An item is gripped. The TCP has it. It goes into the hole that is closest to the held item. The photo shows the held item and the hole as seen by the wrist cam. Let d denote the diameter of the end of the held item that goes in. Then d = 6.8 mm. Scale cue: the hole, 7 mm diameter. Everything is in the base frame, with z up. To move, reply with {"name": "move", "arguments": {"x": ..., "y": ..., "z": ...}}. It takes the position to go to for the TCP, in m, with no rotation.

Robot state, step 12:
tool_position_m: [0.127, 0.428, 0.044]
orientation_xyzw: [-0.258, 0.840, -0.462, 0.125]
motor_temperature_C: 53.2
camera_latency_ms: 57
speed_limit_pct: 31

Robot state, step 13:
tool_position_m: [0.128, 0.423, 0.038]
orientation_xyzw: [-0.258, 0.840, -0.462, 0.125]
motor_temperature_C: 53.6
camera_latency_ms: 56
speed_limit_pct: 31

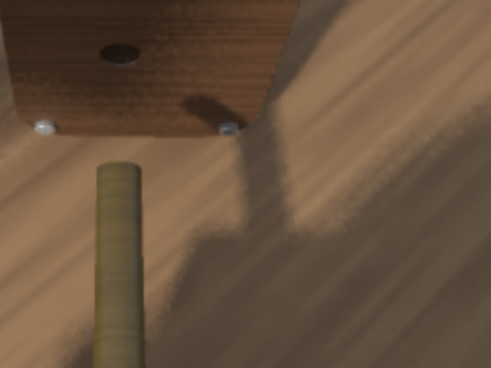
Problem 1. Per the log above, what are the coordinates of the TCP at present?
[0.128, 0.423, 0.038]
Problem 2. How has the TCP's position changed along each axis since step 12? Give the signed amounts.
[0.001, -0.005, -0.006]
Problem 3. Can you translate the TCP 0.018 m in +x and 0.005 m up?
{"name": "move", "arguments": {"x": 0.146, "y": 0.423, "z": 0.043}}
